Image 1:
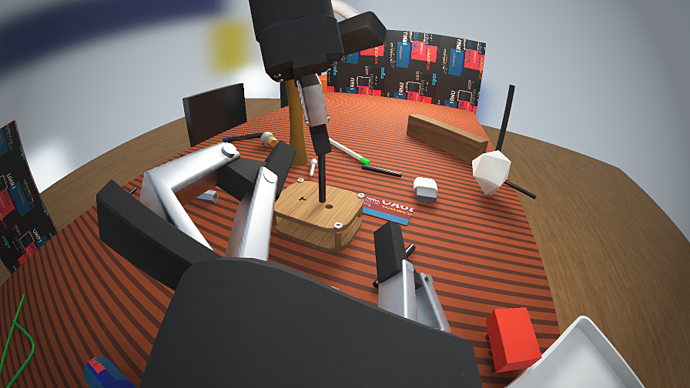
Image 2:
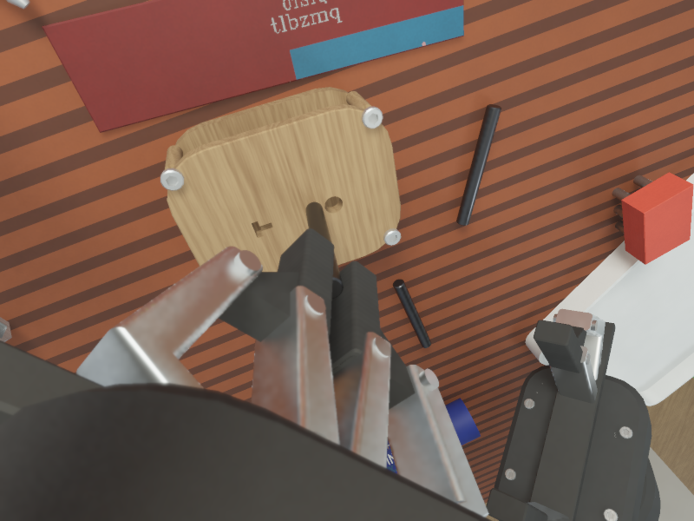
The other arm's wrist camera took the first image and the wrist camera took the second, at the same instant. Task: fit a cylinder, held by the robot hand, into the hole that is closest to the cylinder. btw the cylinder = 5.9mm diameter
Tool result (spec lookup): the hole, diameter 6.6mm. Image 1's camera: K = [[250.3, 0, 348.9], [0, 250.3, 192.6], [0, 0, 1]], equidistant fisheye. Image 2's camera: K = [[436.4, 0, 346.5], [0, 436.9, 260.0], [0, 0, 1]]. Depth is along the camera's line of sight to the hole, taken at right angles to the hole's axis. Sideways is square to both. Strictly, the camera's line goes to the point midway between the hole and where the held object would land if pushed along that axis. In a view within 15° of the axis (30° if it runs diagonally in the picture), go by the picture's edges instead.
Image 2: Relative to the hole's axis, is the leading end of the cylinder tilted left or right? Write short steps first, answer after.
Leading end at (314,209)
10 mm back along its center line: (316,220)
If it were straight, that would be at (320,224)
The difference has a component of 2.0 px left
At about 3.1 px/mm, that's 2.0 / 3.1 = 0.6 mm
Its rear end leans asin(0.6 / 10) = 3° that way, so its leading end points right
=> right
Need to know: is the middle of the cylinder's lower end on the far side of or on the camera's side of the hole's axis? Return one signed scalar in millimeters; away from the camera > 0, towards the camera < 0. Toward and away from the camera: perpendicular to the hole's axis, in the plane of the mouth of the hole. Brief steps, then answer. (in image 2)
Image 2: leading end at (314,209), hole at (333,204)
Image 1: leading end at (322,201), hole at (329,206)
Let g be the gap along the axis, d the offset away from image 2's camera, and s the offset to the right in image 2
s ≈ -6.8 mm
In image 2 it looks -1.6 mm out along the axis: 0.52 g + 0.85 d + 0.04 s = -1.6
In image 1 it looks 4.3 mm out along the axis: 0.82 g - 0.54 d - 0.18 s = 4.3
Solving: g = 1.9 mm, d = -2.7 mm
=> -2.7
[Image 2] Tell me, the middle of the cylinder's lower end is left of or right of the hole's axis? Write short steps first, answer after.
Leading end at (314,209), hole at (333,204)
Gap along the axis ≈ 1.9 mm
Pushed straight in, it lands at (313,207)
Its miss has a component of 19.6 px left
Scale that way ≈ 2.88 px/mm
Offset = 19.6 / 2.88 = 6.8 mm
=> left
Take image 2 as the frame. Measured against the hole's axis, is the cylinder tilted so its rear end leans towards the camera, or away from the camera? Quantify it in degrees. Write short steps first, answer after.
If it were straight, the cylinder would be seen about 31° from end-on
It's seen about 21° from end-on
Its rear end leans 31 - 21 = 10° towards the camera, so its leading end points away from the camera
=> 10° towards
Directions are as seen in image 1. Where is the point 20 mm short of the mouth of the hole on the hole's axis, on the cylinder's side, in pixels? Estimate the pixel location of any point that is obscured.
(328,185)
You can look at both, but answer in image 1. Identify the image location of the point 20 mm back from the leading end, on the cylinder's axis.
(322,179)
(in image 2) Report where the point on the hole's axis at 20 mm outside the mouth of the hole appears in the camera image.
(349,234)
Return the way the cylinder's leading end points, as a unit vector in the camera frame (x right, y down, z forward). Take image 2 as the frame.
[-0.14, -0.45, 0.88]
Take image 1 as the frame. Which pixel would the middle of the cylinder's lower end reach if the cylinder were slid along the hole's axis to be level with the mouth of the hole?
(322,203)
